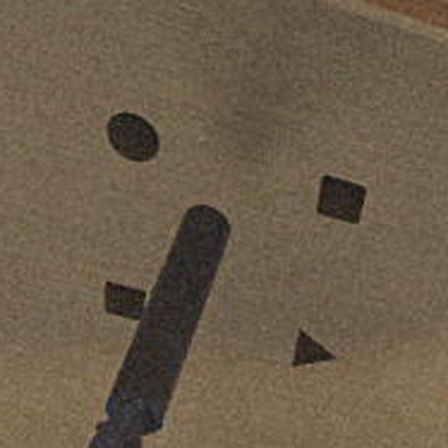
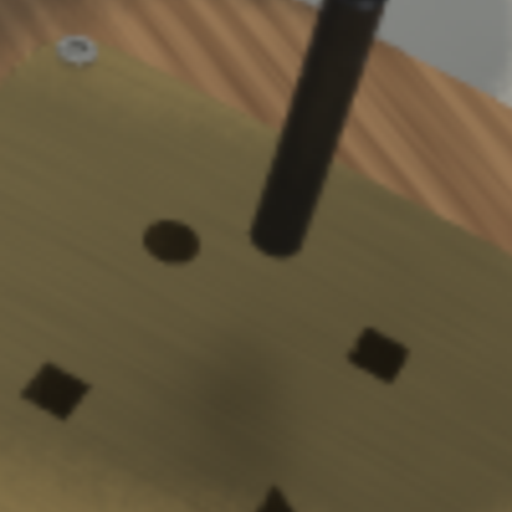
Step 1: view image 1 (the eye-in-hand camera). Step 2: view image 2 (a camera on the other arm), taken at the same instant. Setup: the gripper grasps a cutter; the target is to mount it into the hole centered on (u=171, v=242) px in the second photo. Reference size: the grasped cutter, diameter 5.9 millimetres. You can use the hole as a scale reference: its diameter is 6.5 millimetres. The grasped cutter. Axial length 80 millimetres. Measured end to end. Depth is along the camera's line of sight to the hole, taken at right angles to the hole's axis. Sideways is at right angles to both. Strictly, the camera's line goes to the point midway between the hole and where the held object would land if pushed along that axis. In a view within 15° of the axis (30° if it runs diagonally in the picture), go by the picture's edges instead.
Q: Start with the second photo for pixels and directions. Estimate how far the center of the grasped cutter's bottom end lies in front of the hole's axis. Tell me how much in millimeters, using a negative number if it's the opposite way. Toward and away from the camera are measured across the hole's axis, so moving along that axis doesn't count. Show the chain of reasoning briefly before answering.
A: The second photo: leading end at (275, 240), hole at (171, 242)
The first photo: leading end at (207, 223), hole at (133, 137)
Let g be the gap along the axis, d the offset away from the second photo's camera, and s the offset to the right in the second photo
s ≈ 10.7 mm
In the second photo it looks 3.1 mm out along the axis: 0.68 g + 0.74 d - 0.03 s = 3.1
In the first photo it looks 4.1 mm out along the axis: 0.56 g - 0.69 d - 0.46 s = 4.1
Solving: g = 10.2 mm, d = -4.8 mm
Final answer: 4.8
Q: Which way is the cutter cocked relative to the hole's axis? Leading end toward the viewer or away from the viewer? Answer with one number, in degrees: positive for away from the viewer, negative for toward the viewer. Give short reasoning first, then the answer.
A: Leading end at (275, 240)
30 mm back along its center line: (344, 31)
If it were straight, that would be at (344, 31)
The difference has a component of 0.0 px toward the viewer
At about 6.76 px/mm, that's 0.0 / 6.76 = 0.0 mm
Its back end leans asin(0.0 / 30) = 0° that way
Final answer: 0
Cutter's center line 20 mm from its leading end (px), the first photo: (169, 322)
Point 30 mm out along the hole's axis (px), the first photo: (62, 277)
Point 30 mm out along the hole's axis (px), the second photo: (224, 46)
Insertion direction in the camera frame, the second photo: [-0.04, 0.62, 0.78]
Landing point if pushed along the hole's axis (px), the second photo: (254, 301)
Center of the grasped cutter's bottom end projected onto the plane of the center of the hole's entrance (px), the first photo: (224, 179)
